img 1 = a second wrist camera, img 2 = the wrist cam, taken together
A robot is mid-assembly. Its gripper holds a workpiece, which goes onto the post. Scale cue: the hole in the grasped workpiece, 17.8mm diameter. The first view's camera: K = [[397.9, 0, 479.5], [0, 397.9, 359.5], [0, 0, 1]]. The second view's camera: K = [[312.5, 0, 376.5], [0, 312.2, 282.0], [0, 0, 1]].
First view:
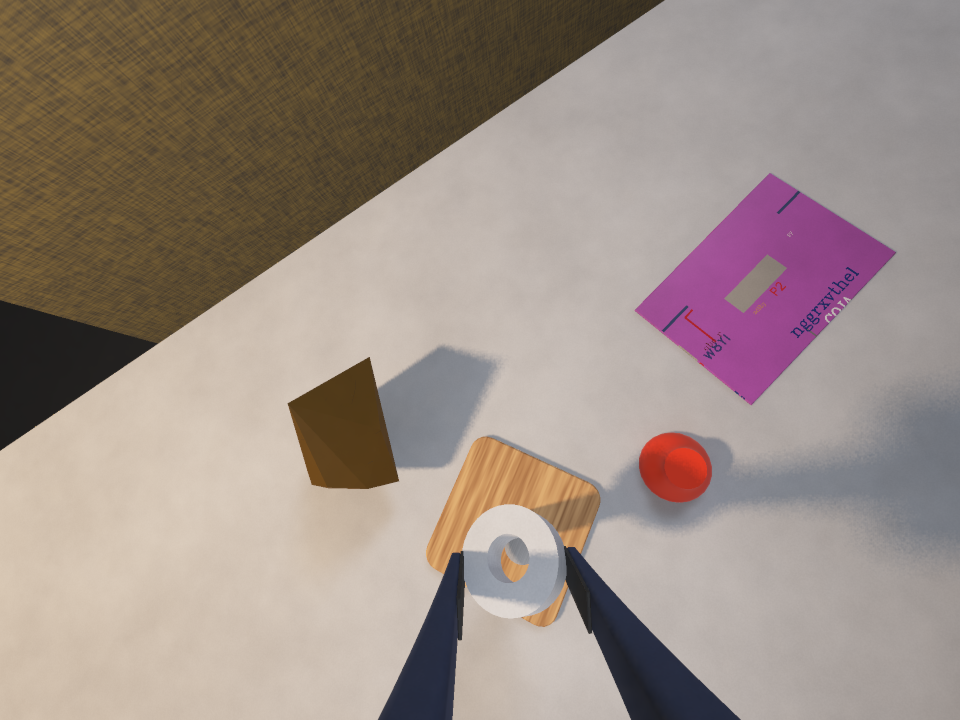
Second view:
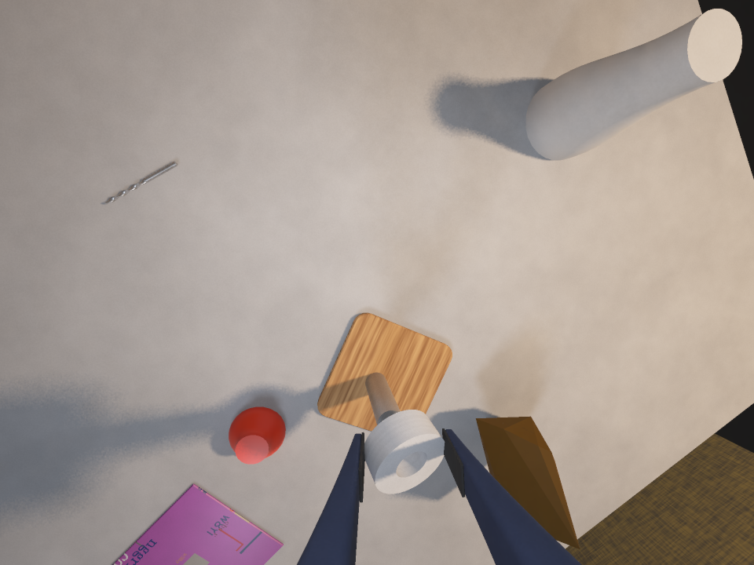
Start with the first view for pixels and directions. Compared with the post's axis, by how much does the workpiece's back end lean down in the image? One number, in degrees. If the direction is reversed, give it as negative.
-16
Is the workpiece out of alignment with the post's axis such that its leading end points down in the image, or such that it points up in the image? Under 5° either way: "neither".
Down
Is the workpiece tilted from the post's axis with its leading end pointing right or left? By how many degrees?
14° right
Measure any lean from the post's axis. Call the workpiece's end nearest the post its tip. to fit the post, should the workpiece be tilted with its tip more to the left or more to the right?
left
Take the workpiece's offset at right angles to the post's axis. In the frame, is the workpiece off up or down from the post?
down
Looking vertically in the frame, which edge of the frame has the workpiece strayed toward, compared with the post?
The bottom edge
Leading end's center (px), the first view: (520, 560)
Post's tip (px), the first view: (521, 546)
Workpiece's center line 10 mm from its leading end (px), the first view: (512, 558)
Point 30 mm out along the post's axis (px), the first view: (518, 563)
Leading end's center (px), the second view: (397, 438)
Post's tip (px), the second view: (390, 422)
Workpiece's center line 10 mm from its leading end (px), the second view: (405, 453)
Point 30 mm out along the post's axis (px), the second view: (403, 456)
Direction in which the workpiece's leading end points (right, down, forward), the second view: [-0.40, -0.40, 0.83]
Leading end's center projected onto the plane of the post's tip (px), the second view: (390, 420)
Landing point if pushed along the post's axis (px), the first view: (522, 550)
